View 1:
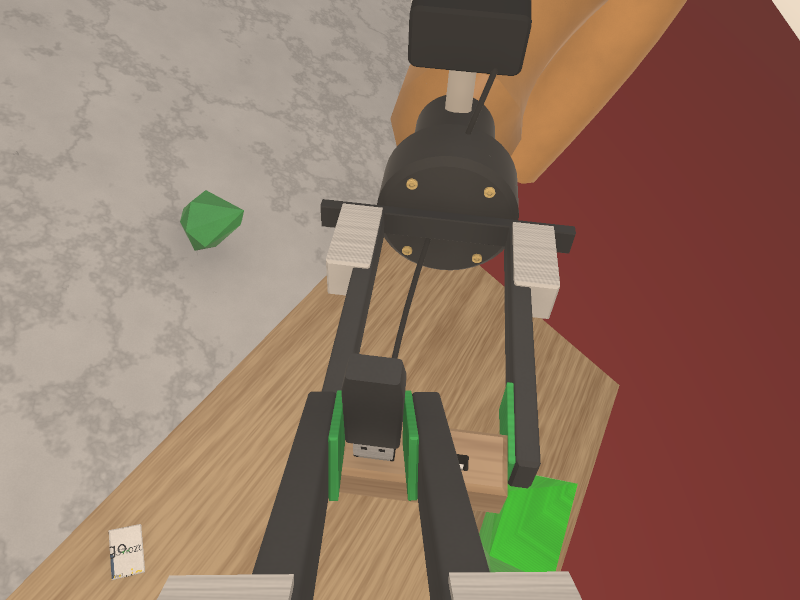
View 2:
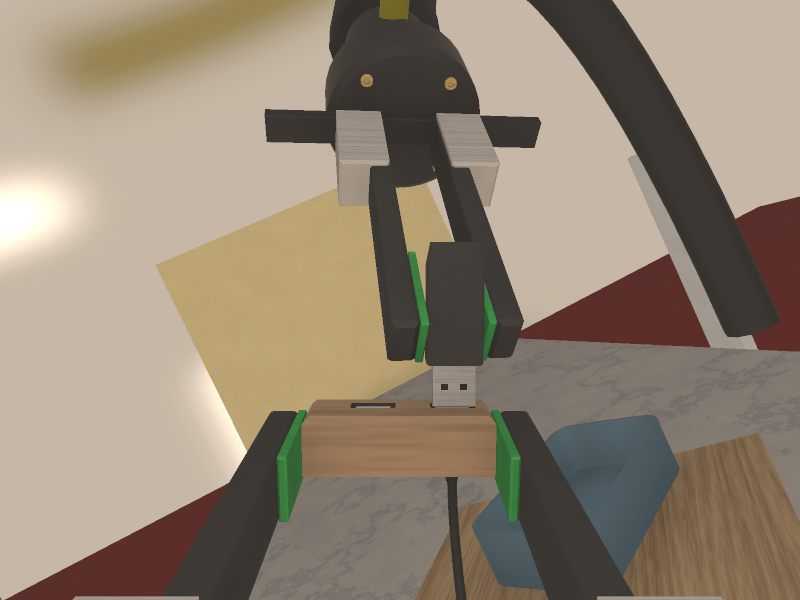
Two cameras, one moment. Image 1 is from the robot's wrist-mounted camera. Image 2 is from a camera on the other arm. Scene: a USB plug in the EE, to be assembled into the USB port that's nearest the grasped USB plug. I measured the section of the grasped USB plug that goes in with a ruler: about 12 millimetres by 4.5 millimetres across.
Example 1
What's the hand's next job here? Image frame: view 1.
It's lined up and straight, so guide it straight in.

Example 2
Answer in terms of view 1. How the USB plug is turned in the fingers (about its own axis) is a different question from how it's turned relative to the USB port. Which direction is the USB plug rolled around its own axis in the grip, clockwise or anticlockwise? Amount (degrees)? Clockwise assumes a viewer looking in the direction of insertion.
clockwise, 7.9°
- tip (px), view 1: [373, 450]
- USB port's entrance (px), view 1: [374, 451]
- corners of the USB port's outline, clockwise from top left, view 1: [355, 440], [396, 446], [394, 461], [352, 456]
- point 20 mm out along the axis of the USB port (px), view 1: [374, 419]
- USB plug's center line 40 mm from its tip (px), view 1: [374, 380]
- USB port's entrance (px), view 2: [452, 405]
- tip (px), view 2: [453, 404]
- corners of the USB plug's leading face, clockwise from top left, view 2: [431, 402], [473, 402], [475, 407], [432, 407]
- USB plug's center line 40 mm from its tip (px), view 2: [454, 262]
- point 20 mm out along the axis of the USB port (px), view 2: [453, 335]
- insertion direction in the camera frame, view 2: [0.00, 0.99, 0.11]
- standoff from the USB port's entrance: 0.2 mm
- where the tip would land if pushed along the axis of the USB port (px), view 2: [453, 405]
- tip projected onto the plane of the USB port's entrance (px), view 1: [373, 451]
